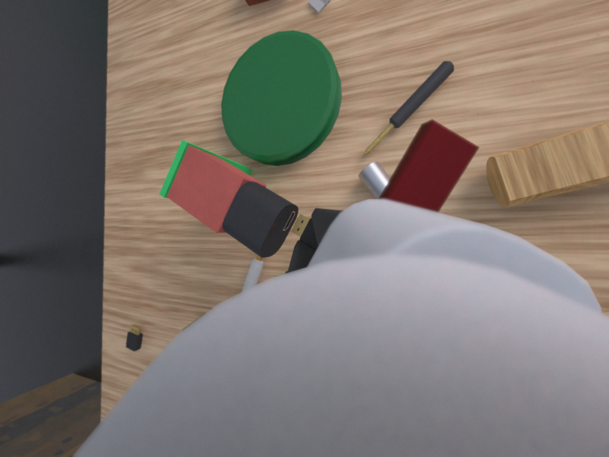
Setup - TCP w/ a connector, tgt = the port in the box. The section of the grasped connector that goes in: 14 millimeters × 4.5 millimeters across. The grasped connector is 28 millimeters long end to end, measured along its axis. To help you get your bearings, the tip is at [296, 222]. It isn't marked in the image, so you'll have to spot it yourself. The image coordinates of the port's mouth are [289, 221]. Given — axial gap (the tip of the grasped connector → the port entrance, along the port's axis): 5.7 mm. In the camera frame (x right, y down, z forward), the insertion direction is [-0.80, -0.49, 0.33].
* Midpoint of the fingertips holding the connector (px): [314, 232]
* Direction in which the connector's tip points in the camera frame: [-0.81, -0.48, 0.33]
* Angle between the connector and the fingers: 65 deg
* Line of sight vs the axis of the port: 67 deg
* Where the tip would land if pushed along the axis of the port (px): [290, 218]

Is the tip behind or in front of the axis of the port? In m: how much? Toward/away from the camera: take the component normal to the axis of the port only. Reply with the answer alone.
In front, 0.001 m

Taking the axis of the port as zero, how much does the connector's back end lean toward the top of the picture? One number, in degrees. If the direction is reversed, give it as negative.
+1
